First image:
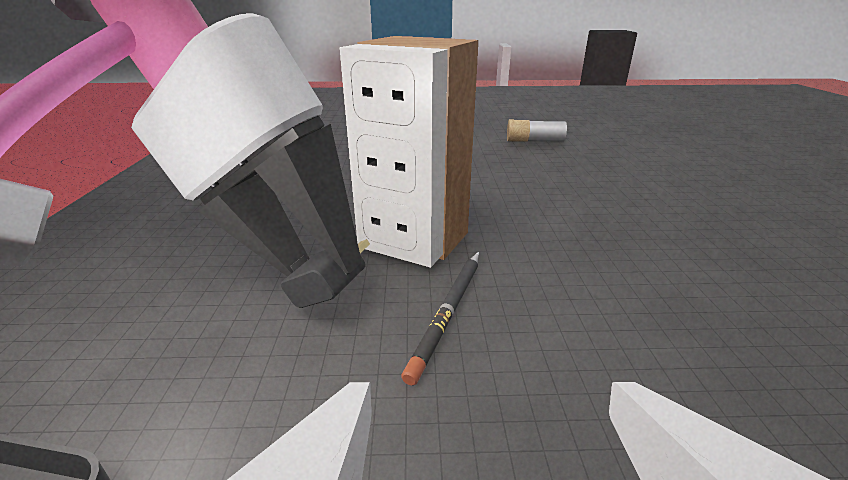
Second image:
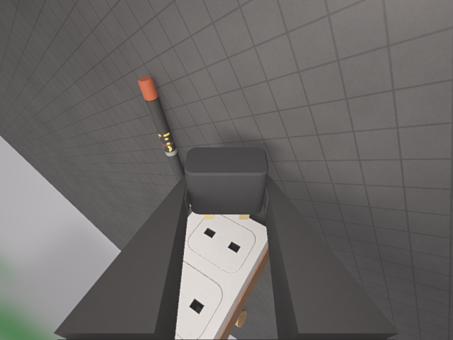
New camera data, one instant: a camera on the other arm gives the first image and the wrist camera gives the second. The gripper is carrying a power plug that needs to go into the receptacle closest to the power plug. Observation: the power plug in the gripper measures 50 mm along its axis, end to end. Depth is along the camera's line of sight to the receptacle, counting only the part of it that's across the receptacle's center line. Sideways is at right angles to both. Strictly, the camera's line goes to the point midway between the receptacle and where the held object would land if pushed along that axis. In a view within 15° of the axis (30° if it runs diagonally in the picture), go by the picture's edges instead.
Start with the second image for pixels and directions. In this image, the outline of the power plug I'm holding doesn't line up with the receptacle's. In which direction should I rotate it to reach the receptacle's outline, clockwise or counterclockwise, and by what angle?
Clockwise, 32°.
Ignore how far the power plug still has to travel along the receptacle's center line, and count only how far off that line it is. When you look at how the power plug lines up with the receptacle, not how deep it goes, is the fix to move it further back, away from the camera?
Yes
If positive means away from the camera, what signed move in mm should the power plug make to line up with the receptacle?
+2.1 mm
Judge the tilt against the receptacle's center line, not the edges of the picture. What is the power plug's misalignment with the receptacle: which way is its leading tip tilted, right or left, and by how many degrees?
Left, 2 degrees
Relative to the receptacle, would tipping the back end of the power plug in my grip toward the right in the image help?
No
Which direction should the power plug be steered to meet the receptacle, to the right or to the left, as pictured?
It should be steered to the left.
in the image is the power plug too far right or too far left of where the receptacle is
too far right
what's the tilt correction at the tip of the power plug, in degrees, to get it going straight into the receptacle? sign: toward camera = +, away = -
-3°
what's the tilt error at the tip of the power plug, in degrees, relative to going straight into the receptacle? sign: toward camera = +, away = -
+3°
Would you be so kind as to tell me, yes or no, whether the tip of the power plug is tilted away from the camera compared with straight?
No
